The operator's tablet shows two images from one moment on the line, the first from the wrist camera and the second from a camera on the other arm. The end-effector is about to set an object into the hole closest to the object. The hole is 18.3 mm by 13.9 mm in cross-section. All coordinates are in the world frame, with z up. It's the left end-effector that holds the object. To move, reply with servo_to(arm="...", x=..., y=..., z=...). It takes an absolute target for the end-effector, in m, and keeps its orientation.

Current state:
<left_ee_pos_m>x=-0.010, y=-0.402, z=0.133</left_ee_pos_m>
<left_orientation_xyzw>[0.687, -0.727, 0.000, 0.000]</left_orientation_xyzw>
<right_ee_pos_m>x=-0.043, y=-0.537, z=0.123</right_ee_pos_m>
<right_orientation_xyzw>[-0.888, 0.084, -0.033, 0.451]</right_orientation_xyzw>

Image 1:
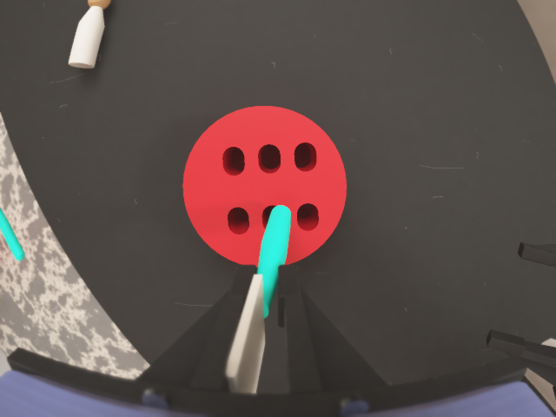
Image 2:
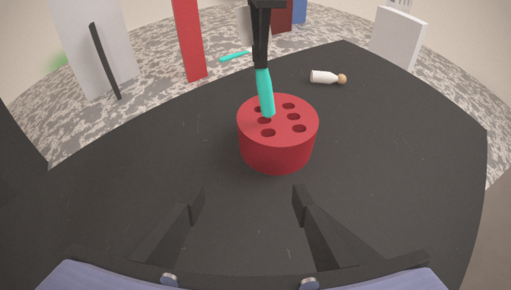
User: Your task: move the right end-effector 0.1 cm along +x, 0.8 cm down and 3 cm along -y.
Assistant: servo_to(arm="right", x=-0.042, y=-0.567, z=0.115)
